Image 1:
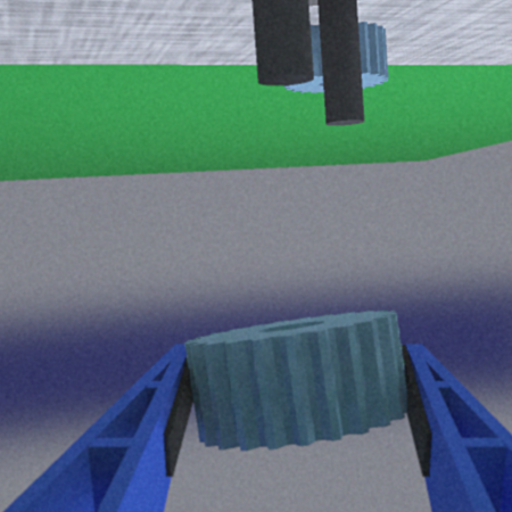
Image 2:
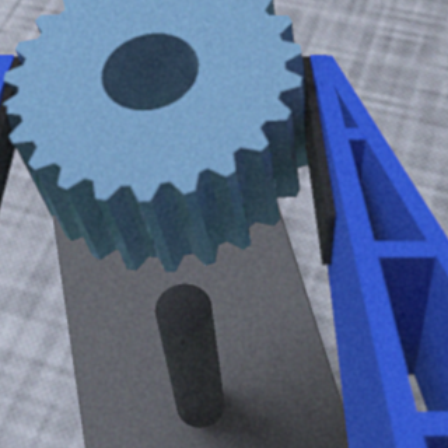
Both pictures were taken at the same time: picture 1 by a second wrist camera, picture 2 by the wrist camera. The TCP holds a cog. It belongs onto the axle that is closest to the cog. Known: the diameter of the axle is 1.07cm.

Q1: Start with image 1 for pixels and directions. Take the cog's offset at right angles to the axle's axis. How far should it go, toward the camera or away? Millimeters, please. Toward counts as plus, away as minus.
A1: +1.8 mm
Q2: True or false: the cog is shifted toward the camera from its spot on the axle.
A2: False
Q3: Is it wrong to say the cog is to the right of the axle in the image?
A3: Yes
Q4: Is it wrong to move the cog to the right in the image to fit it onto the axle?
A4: No
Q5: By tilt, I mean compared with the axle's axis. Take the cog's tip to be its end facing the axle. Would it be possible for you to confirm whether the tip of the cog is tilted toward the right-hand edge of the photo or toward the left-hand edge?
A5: It is tilted toward the left-hand edge.
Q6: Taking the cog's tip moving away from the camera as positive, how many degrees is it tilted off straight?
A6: 3°
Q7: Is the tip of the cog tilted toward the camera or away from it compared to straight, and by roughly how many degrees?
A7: Away from the camera, 3°
